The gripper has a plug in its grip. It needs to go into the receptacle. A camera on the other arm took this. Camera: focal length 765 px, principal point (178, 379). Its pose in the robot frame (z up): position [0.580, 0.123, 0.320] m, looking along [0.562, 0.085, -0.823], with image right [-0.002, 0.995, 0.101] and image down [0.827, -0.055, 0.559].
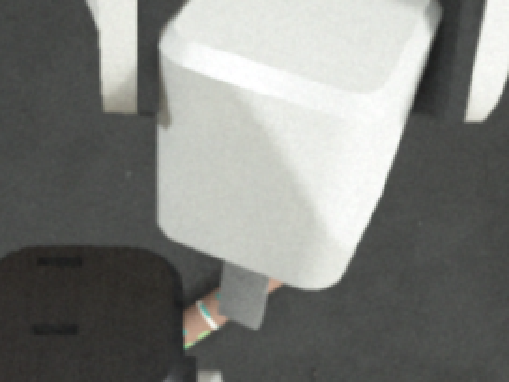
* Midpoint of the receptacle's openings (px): (57, 294)
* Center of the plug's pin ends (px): (255, 289)
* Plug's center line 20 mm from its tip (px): (273, 191)
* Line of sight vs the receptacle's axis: 38°
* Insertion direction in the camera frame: [-0.04, 0.52, 0.85]
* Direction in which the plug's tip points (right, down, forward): [-0.03, 0.52, 0.85]
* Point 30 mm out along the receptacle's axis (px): (31, 132)
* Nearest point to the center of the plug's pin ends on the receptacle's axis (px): (57, 292)
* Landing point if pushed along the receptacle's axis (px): (255, 291)
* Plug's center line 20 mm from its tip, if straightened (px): (274, 191)

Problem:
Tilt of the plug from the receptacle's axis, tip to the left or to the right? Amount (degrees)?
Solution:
1° right

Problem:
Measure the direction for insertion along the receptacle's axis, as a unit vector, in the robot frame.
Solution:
[0.91, 0.01, -0.41]

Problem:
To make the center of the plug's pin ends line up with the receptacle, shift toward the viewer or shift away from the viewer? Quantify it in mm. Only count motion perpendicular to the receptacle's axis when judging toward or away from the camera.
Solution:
1.4 mm toward

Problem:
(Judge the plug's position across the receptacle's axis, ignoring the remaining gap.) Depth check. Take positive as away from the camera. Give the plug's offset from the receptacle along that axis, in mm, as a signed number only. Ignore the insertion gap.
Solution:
+1.4

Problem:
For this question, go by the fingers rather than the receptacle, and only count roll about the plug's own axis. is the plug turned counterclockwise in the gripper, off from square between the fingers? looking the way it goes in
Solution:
no

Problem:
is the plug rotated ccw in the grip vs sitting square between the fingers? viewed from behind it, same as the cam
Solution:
no

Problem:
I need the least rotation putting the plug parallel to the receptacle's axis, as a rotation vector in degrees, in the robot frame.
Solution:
[0, 0, 0]

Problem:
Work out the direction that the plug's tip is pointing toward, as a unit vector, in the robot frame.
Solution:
[0.91, 0.02, -0.41]

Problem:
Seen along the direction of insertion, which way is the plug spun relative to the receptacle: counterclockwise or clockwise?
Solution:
It's spun clockwise.

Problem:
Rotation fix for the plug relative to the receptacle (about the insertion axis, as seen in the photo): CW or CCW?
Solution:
CCW

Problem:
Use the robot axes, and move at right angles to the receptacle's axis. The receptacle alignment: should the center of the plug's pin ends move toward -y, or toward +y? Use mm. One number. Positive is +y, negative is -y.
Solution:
-29.5
